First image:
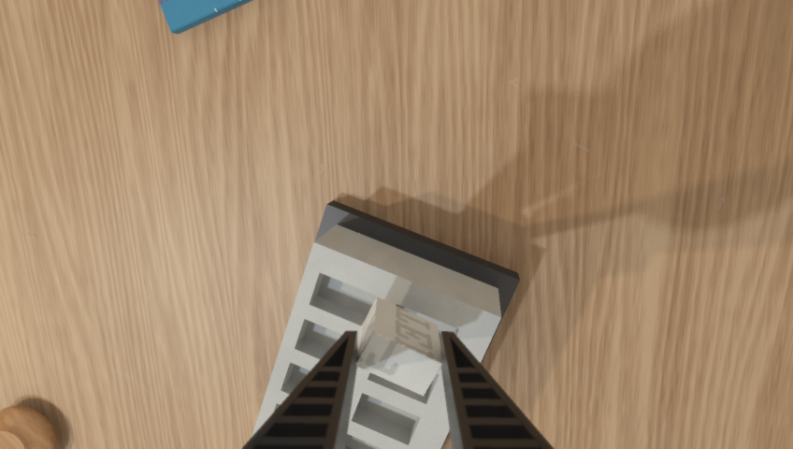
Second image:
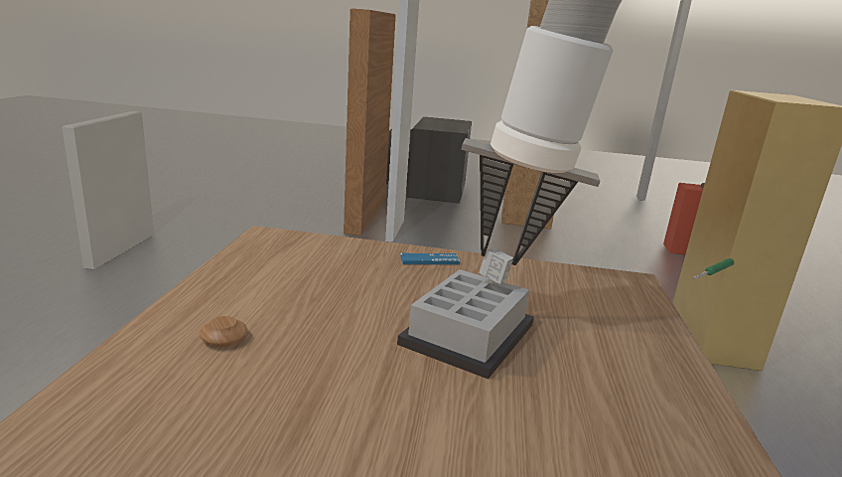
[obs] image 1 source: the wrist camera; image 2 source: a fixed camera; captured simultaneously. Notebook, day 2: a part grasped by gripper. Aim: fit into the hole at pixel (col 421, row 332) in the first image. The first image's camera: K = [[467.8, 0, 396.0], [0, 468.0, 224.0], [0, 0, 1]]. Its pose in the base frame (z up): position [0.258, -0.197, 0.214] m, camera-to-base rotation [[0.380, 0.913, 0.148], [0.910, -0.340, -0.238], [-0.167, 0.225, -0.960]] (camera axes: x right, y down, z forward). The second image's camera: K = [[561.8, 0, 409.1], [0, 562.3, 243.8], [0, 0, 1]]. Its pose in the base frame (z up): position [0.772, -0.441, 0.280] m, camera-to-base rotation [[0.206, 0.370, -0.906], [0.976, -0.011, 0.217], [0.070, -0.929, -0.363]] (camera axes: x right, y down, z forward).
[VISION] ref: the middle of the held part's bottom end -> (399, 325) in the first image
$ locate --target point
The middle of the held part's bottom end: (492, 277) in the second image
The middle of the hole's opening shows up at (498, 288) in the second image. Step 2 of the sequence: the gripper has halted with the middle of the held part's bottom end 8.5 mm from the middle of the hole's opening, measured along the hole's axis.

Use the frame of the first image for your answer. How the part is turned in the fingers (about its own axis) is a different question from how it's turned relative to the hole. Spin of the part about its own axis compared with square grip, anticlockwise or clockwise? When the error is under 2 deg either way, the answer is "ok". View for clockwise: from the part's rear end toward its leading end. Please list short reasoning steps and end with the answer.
Across its leading end, its midline runs from (369, 311) to (428, 338)
Square in the fingers, that would run from (365, 325) to (432, 325)
So it's rolled about 26° clockwise
So: clockwise
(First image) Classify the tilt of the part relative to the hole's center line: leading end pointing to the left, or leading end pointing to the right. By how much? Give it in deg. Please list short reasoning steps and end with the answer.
Leading end at (399, 325)
20 mm back along its center line: (398, 355)
If it were straight, that would be at (388, 352)
The difference has a component of 10.5 px to the right
At about 3.19 px/mm, that's 10.5 / 3.19 = 3.3 mm
Its rear end leans asin(3.3 / 20) = 9° that way, so its leading end points to the left
So: 9 deg left
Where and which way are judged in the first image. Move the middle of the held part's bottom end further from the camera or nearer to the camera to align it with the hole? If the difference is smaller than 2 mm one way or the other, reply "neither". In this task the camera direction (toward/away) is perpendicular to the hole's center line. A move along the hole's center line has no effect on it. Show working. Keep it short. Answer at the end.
The first image: leading end at (399, 325), hole at (421, 332)
The second image: leading end at (492, 277), hole at (498, 288)
Let g be the gap along the axis, d the offset away from the first image's camera, and s the offset to the right in the first image
s ≈ -8.4 mm
In the first image it looks -0.3 mm out along the axis: 0.45 g + 0.89 d + 0.05 s = -0.3
In the second image it looks 10.4 mm out along the axis: 0.91 g - 0.41 d - 0.11 s = 10.4
Solving: g = 8.5 mm, d = -4.2 mm
So: further
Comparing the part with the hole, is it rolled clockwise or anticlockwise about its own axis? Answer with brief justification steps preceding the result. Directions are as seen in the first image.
Across its leading end, its midline runs from (369, 311) to (428, 338)
Matched to the hole, that would run from (367, 315) to (430, 335)
So it's rolled about 7° clockwise
So: clockwise
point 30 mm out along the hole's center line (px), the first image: (409, 375)
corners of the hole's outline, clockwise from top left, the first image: (396, 303), (459, 329), (445, 360), (384, 335)
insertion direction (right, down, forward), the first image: [0.17, -0.23, 0.96]
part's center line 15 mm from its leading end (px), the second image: (497, 263)
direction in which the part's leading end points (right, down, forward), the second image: [-0.22, 0.88, 0.42]
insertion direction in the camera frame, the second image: [-0.07, 0.93, 0.36]
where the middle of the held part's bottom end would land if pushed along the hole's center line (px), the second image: (491, 285)
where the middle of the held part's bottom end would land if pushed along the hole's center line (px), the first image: (402, 315)
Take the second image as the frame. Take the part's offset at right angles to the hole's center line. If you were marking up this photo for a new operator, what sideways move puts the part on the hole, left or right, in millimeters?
Right, 7.0 mm
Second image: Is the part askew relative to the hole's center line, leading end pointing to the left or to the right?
left
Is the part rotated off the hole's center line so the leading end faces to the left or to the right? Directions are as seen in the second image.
left
